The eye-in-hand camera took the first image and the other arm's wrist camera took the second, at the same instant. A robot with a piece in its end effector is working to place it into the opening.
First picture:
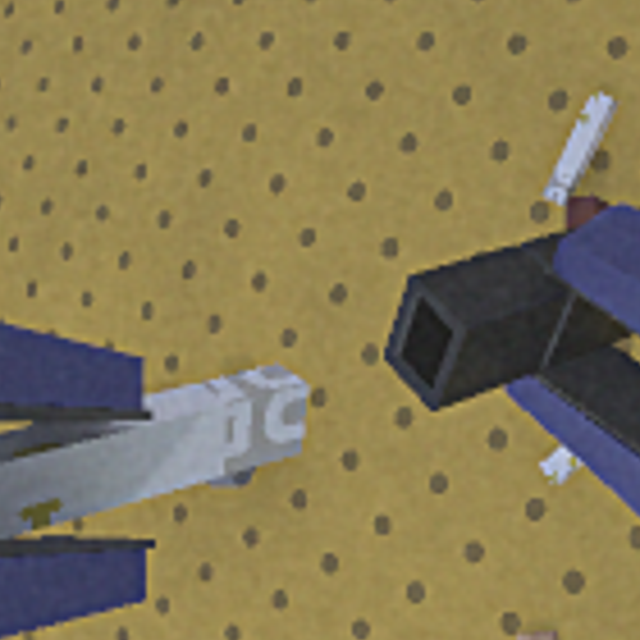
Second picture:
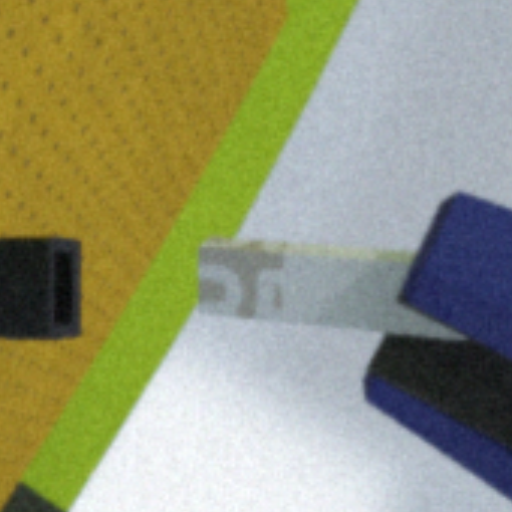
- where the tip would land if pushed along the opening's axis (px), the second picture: x=62, y=275
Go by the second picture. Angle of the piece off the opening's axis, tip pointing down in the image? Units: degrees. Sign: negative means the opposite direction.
-4.8
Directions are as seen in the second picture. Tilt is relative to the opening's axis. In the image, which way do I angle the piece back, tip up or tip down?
Tip down
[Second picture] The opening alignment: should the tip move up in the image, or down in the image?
down
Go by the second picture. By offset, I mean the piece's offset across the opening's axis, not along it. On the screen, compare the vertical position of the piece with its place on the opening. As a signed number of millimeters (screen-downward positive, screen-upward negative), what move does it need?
+2 mm
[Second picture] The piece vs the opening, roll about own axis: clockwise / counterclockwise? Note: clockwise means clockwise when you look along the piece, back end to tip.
counterclockwise
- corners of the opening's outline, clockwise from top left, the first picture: x=416, y=297, x=450, y=331, x=428, y=390, x=396, y=356
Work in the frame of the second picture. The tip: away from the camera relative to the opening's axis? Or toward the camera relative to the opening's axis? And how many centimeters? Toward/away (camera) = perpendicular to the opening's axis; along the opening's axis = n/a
toward, 0.1 cm
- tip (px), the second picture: x=204, y=274
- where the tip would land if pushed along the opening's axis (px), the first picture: x=425, y=361
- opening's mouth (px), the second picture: x=66, y=288
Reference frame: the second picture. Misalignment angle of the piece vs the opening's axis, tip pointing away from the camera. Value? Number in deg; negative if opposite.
-0.7
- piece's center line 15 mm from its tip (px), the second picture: x=315, y=284
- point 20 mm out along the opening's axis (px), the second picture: x=200, y=288
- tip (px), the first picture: x=289, y=408
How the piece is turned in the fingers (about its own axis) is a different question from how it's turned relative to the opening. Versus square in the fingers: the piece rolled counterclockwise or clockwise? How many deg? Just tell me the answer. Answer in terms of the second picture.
clockwise, 28.6°
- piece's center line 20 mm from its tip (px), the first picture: x=142, y=448
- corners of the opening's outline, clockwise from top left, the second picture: x=56, y=252, x=75, y=254, x=75, y=322, x=56, y=324
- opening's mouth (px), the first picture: x=422, y=344
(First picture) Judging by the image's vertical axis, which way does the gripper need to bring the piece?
Up
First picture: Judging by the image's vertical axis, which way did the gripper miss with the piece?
Down
